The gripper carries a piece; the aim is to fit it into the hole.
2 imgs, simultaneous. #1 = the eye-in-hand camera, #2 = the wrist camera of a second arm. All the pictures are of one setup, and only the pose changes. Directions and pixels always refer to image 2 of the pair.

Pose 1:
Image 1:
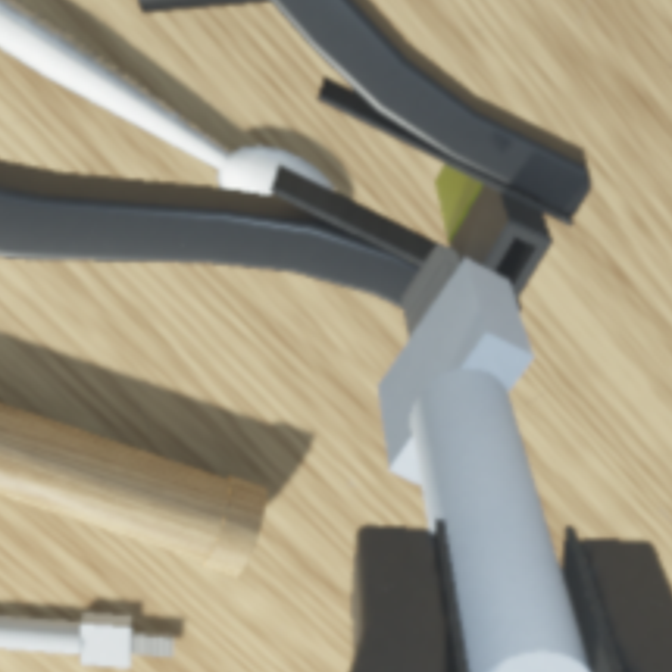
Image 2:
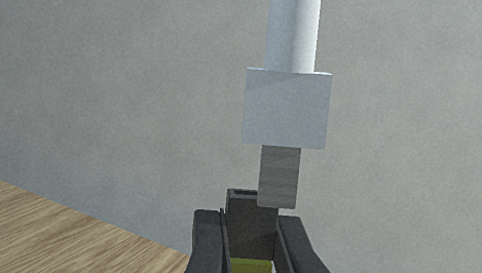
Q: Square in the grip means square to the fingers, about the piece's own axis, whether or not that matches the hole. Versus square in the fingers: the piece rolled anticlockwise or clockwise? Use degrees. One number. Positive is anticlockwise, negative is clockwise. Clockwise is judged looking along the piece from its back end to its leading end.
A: -27
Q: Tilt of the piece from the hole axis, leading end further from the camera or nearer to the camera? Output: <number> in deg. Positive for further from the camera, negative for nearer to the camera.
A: -1
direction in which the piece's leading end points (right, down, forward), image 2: [-0.07, 0.99, 0.14]

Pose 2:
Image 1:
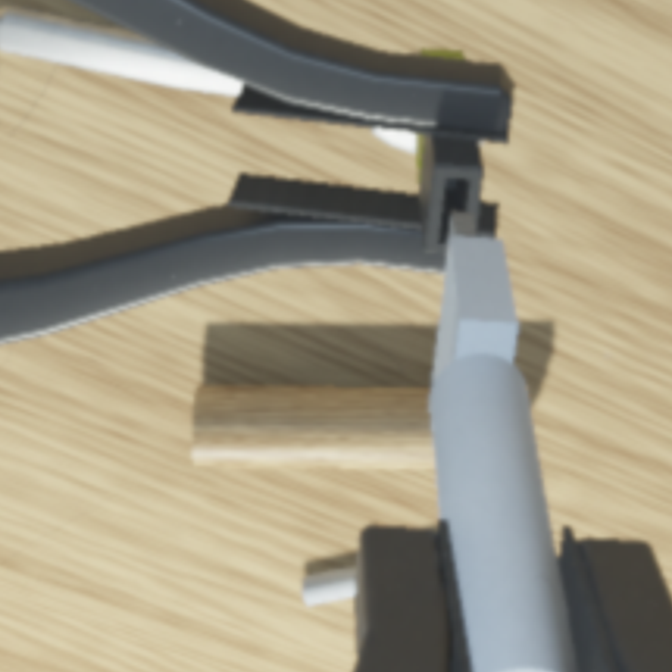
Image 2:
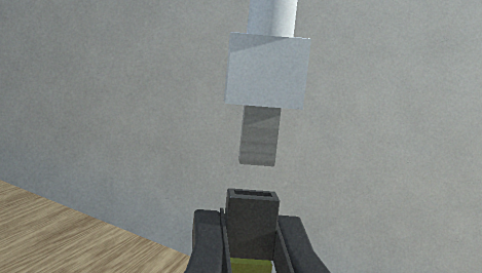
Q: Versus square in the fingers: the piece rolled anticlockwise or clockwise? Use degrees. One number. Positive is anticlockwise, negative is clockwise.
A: 0
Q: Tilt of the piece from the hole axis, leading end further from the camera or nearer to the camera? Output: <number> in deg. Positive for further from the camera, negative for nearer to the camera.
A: 0
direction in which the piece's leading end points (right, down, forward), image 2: [-0.08, 0.98, 0.16]

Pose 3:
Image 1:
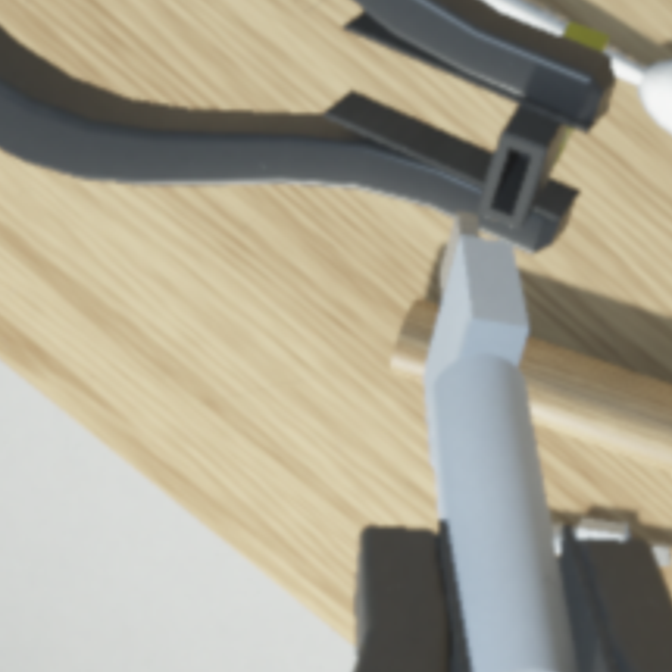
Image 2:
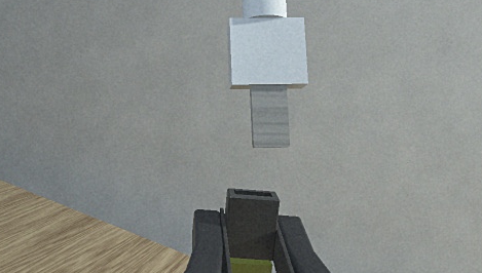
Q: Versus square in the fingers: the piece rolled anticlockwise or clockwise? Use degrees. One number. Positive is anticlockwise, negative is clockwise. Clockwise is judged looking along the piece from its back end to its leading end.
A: -7
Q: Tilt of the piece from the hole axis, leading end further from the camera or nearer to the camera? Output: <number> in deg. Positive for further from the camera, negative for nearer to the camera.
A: -18
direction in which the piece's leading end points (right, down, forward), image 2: [0.02, 0.98, -0.18]

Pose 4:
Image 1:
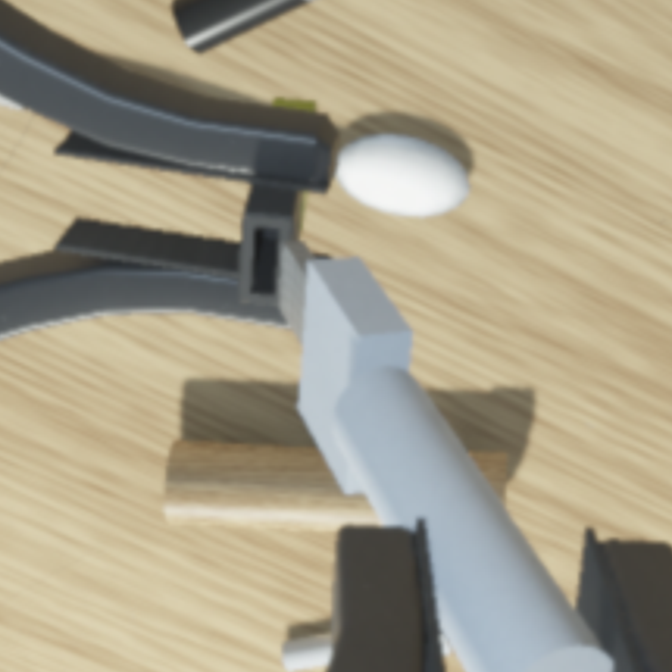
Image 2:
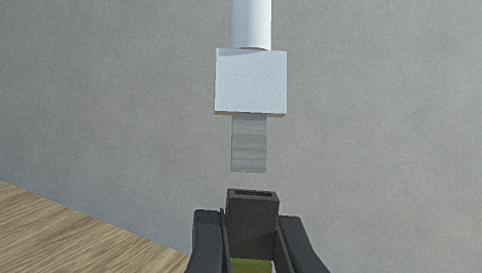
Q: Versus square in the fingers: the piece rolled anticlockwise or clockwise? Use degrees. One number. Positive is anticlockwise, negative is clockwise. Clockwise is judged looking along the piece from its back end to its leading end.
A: 0
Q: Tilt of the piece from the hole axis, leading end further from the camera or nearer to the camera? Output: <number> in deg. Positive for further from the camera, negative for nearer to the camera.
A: -21
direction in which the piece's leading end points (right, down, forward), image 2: [-0.04, 0.98, -0.21]

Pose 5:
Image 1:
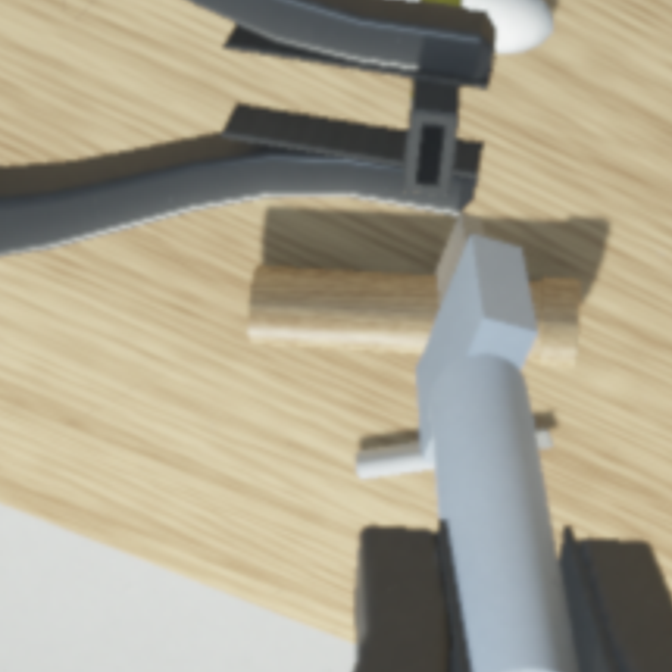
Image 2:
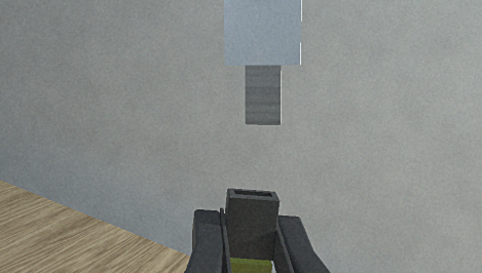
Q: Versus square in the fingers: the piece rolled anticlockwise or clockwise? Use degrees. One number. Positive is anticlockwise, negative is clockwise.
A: -14
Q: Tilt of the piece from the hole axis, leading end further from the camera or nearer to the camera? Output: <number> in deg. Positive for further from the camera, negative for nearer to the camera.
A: -3
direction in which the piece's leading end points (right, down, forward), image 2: [0.01, 1.00, 0.09]
